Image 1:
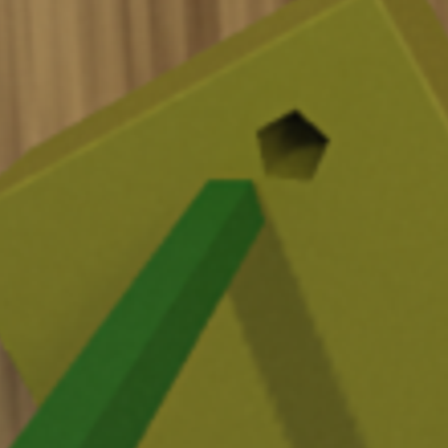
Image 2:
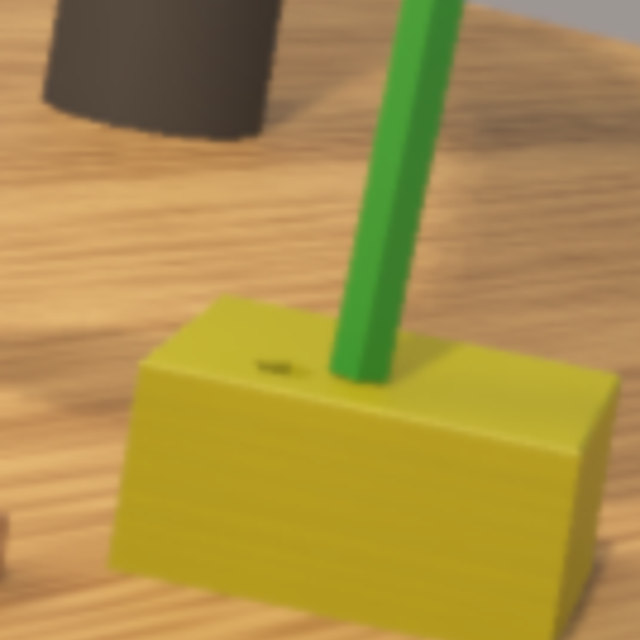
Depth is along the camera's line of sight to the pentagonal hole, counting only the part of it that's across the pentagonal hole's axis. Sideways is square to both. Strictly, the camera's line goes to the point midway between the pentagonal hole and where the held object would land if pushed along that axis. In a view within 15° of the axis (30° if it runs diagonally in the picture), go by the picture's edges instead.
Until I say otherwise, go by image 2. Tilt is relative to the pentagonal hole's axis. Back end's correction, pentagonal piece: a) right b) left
b
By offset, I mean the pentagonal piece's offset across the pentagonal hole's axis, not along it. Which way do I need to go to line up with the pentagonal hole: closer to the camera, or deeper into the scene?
Closer to the camera.
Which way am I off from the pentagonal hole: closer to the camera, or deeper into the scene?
Deeper into the scene.
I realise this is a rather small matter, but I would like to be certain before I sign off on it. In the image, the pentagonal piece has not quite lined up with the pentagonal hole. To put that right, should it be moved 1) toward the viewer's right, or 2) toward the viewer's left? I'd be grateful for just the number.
2
